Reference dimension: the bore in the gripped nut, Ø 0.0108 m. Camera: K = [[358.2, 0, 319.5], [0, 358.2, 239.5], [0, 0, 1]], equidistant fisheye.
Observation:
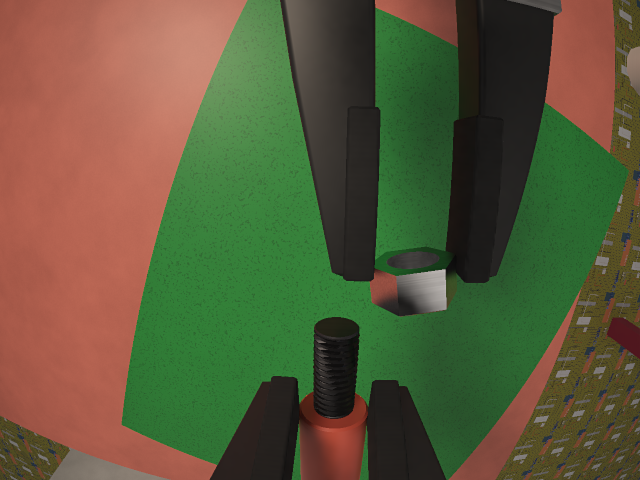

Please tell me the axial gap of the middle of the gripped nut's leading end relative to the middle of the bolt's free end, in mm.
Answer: 6 mm
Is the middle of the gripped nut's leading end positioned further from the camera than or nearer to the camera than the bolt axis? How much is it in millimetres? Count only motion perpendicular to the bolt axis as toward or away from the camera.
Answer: further, 3 mm
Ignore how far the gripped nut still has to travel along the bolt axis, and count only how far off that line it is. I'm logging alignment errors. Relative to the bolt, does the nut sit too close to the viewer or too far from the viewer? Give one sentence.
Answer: It sits too far from the viewer.
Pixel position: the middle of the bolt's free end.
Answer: (336, 326)
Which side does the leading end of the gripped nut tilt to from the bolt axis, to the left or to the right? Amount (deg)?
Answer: right, 9.1°
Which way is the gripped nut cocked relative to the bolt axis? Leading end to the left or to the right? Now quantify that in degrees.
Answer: right, 9.1°
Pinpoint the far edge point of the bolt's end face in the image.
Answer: (339, 316)
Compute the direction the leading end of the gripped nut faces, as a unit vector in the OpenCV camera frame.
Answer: [0.15, 0.96, 0.23]
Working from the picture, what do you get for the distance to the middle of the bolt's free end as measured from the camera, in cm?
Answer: 7.6 cm
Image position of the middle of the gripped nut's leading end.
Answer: (415, 298)
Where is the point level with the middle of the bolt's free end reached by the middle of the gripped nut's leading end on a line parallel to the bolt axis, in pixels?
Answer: (412, 324)
